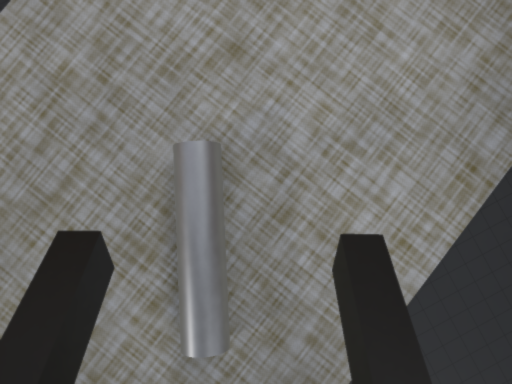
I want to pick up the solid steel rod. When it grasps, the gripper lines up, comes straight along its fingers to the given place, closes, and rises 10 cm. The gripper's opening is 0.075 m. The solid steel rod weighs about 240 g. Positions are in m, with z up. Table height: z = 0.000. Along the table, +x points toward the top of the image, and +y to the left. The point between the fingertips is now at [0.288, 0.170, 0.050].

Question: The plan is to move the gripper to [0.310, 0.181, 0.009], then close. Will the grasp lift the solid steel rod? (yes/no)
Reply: yes

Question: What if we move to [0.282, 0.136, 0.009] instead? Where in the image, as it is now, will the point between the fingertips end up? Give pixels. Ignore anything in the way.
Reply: [307, 252]

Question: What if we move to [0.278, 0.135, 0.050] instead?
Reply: [326, 279]

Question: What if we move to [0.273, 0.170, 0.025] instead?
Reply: [227, 279]

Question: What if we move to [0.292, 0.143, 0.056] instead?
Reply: [304, 237]

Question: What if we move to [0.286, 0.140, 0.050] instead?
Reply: [310, 255]

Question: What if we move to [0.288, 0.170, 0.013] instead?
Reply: [229, 239]

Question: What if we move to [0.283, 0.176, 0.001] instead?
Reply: [216, 249]
